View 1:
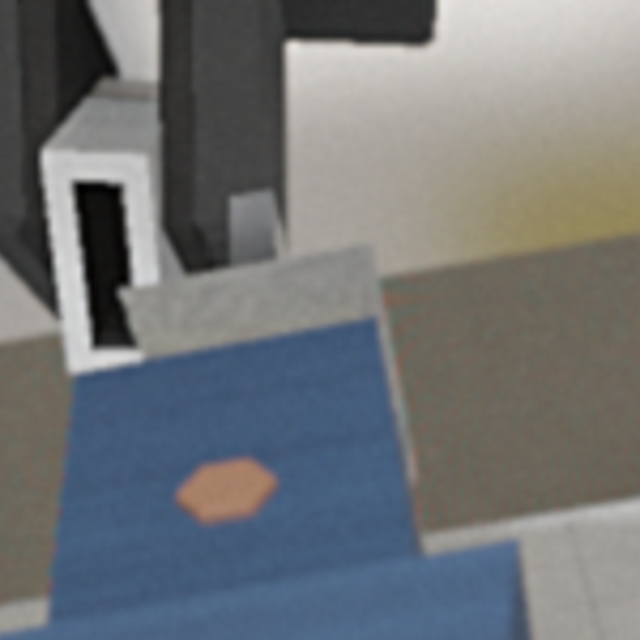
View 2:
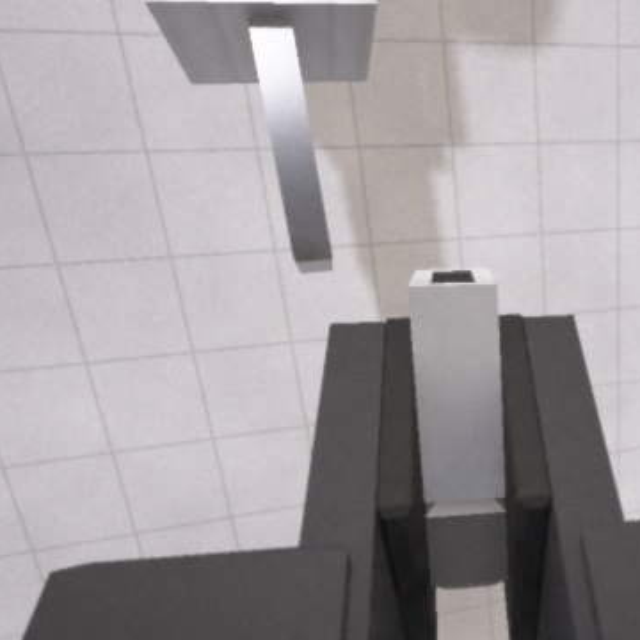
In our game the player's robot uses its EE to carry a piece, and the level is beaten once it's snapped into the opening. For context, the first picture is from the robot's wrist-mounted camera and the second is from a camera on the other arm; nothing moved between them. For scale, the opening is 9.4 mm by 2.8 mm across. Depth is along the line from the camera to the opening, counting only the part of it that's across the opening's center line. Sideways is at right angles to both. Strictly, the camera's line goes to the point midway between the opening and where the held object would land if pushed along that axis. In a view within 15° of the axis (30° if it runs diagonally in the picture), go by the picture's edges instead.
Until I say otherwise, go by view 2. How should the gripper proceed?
Swing the piece's back end 4° right and 9° to the near side, pivoting on its tip. Twist it 10° clockwise, as seen from its back end. Move the piece 9.8 mm right. Then push it straight in.
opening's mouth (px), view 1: (106, 268)
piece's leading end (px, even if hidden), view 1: (269, 268)
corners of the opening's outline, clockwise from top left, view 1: (72, 182), (121, 183), (139, 349), (92, 348)
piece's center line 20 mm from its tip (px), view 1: (279, 439)
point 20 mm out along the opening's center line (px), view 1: (44, 379)
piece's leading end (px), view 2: (315, 267)
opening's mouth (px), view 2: (452, 276)
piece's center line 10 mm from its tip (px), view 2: (288, 121)
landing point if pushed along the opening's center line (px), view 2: (317, 280)
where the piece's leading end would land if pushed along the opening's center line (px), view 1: (271, 264)
